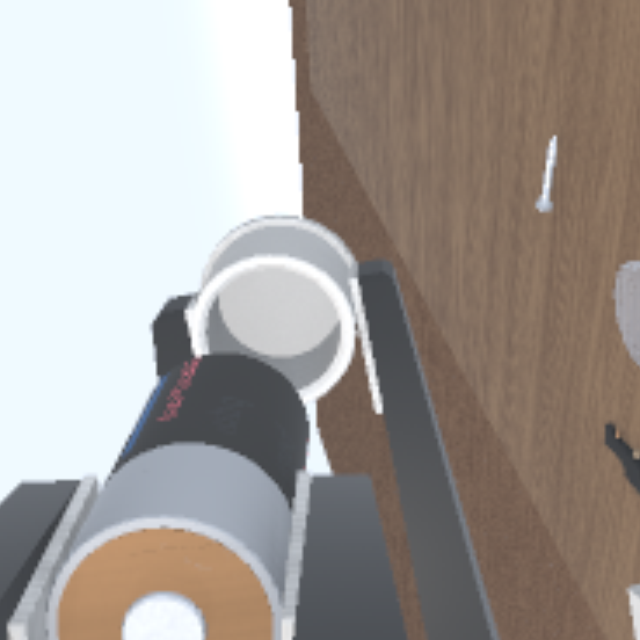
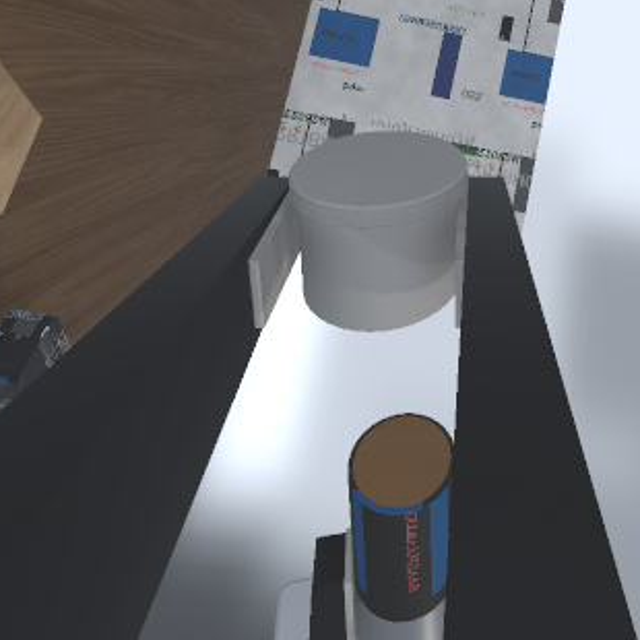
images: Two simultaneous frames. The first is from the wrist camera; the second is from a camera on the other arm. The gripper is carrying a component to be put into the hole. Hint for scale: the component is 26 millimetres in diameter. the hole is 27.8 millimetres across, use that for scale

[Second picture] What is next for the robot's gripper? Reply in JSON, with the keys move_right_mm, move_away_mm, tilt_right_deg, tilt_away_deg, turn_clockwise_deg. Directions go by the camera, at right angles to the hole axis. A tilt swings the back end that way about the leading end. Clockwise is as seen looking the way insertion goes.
{"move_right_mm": -3.1, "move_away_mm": -4.3, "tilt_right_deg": 0, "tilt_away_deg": -2, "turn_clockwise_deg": 0}

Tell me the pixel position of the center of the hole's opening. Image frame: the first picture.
x=273, y=334

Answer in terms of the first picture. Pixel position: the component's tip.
x=226, y=431

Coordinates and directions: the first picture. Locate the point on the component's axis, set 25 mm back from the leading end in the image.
x=201, y=511

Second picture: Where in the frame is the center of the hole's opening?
x=383, y=278

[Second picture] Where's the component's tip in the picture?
x=402, y=458

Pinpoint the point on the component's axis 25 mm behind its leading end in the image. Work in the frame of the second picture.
x=405, y=539

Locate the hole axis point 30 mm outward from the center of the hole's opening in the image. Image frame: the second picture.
x=387, y=397

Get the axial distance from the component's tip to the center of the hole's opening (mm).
51.3

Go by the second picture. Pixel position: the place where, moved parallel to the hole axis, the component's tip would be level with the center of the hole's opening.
x=397, y=265

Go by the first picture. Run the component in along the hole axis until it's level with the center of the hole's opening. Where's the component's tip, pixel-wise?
x=257, y=315
